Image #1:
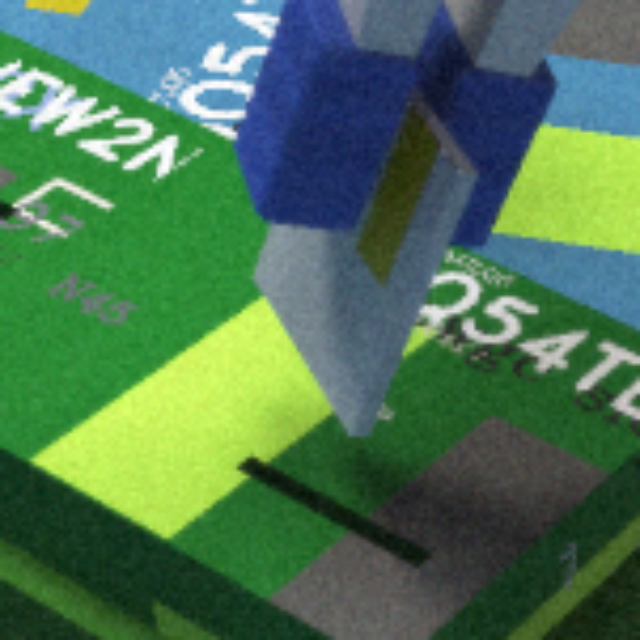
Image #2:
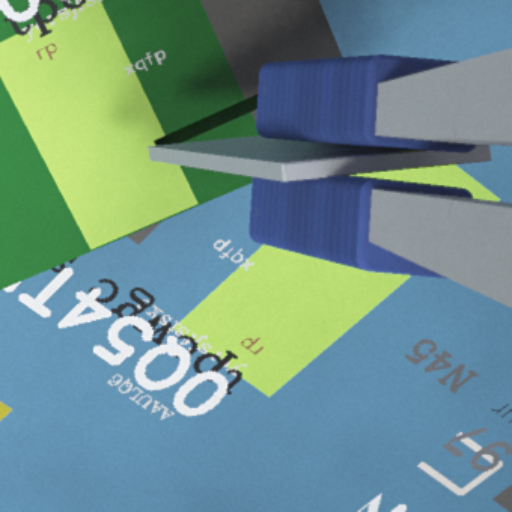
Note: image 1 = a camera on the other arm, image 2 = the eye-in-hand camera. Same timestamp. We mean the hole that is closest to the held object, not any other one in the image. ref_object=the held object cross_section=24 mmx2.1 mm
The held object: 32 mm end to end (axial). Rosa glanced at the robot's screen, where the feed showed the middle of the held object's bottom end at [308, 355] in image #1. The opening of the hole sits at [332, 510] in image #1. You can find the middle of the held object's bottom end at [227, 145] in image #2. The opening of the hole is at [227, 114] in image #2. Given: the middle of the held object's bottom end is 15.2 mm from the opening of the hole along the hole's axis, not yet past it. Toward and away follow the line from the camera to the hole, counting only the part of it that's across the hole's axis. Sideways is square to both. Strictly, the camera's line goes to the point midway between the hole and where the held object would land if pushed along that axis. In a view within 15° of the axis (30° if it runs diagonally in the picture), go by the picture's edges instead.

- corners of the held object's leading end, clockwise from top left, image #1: [251, 278], [270, 278], [368, 436], [349, 438]
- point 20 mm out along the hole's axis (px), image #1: [321, 357]
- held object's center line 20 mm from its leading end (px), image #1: [370, 195]
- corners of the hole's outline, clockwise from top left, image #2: [153, 140], [298, 75], [304, 88], [159, 152]
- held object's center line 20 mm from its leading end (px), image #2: [316, 154]
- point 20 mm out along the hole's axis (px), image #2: [288, 163]
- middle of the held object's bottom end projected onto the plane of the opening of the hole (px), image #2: [187, 110]
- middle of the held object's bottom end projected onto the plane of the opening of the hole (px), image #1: [317, 469]
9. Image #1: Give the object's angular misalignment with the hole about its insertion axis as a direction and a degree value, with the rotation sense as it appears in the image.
clockwise 23.9 deg
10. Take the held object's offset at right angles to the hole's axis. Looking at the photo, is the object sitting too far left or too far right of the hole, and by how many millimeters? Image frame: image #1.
Too far left, 1 mm
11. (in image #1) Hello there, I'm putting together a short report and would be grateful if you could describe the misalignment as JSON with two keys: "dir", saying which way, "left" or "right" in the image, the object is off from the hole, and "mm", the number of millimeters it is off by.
{"dir": "left", "mm": 1}
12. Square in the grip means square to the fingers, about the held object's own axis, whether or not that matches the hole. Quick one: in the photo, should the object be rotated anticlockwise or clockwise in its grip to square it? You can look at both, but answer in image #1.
It should be rotated clockwise in its grip.
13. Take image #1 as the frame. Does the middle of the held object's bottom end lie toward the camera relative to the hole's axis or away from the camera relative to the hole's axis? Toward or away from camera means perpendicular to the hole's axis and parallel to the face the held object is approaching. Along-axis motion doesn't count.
away
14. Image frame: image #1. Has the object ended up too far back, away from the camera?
Yes
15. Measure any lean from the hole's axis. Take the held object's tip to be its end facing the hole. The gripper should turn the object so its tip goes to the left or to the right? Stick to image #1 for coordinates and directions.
So the tip goes to the right.
